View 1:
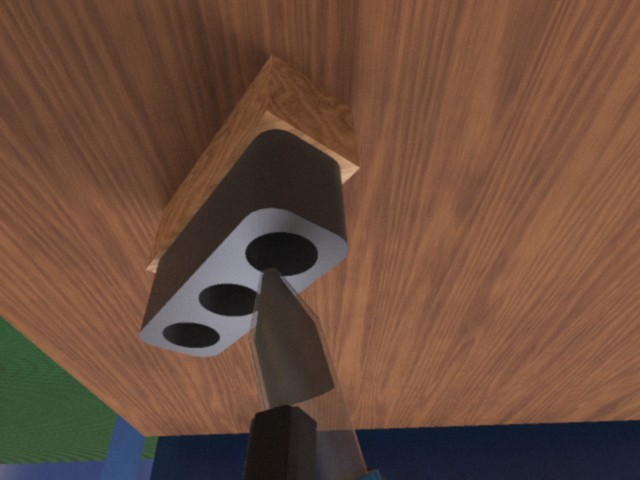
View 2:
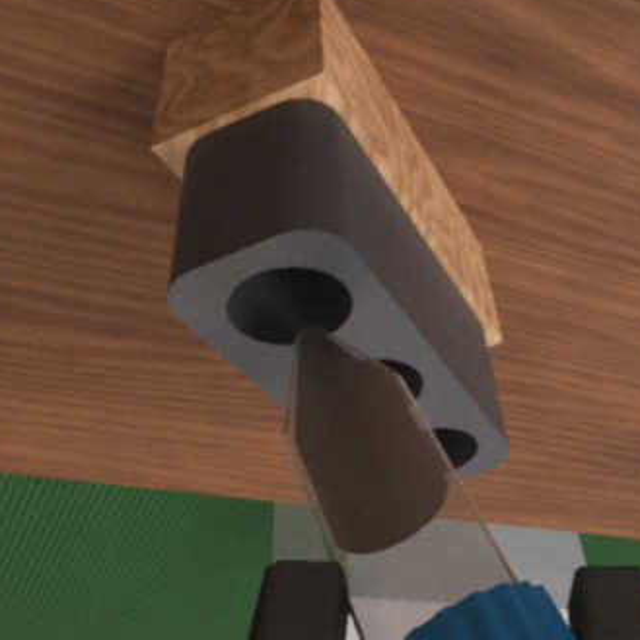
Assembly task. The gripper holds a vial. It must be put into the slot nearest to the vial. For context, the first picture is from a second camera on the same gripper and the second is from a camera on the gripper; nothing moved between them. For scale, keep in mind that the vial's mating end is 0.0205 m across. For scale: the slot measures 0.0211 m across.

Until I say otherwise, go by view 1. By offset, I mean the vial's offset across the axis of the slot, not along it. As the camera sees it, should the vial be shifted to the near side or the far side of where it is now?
the near side

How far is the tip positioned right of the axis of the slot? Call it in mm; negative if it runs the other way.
-3.6

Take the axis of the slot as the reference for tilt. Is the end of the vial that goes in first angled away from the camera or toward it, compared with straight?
toward

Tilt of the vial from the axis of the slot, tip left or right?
left

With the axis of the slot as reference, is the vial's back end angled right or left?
right
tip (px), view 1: (268, 271)
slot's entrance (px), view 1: (281, 255)
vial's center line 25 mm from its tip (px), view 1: (290, 353)
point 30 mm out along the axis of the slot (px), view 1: (278, 353)
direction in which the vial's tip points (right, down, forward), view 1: [-0.29, -0.85, 0.44]
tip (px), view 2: (309, 337)
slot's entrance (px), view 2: (290, 307)
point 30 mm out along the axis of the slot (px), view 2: (291, 475)
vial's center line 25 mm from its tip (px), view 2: (362, 447)
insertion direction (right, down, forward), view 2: [-0.15, -0.68, 0.72]
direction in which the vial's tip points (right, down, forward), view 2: [-0.44, -0.52, 0.73]
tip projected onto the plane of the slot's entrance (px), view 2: (309, 328)
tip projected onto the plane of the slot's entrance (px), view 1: (269, 266)
